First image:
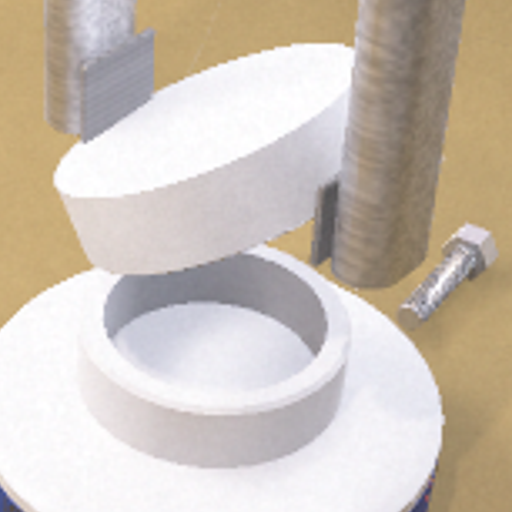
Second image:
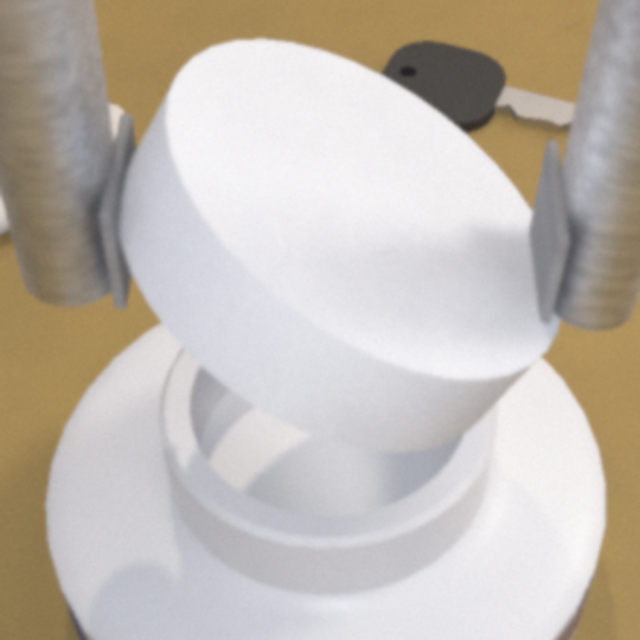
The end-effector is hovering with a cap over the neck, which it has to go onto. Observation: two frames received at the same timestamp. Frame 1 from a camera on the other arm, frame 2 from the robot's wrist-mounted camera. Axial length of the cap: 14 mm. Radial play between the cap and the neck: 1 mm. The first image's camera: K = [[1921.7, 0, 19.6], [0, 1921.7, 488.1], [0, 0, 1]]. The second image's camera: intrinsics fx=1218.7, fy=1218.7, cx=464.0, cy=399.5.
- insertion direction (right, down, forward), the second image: [-0.07, 0.62, 0.78]
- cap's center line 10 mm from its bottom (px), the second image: [362, 222]
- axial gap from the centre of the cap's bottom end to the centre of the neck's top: 25.7 mm
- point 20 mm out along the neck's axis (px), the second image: [329, 301]
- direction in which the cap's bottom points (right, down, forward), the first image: [0.39, 0.82, 0.41]
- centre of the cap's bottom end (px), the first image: [234, 195]
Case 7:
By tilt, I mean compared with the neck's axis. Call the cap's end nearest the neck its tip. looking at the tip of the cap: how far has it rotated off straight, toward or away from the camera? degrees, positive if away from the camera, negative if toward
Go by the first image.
-15°
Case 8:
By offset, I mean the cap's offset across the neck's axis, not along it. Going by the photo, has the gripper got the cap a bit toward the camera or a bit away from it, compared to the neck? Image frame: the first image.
A bit away from the camera, 0.6 mm.
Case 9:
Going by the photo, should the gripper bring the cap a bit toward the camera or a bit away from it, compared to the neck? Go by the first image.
A bit toward the camera, 0.6 mm.
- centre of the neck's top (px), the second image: [330, 398]
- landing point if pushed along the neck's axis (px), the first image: [223, 316]
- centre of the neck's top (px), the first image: [214, 317]
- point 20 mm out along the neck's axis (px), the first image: [223, 225]
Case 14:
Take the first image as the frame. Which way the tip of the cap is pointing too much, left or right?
It points too much to the right.
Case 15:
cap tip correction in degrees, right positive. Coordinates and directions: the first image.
-25
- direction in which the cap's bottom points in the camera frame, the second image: [-0.54, 0.59, 0.60]
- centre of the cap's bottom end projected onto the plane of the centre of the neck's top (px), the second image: [325, 406]
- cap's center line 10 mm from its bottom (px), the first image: [213, 140]
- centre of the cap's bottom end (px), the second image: [322, 278]
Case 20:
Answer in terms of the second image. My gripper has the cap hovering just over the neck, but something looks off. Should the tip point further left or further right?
Further right.
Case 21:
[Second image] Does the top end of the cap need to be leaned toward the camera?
Yes
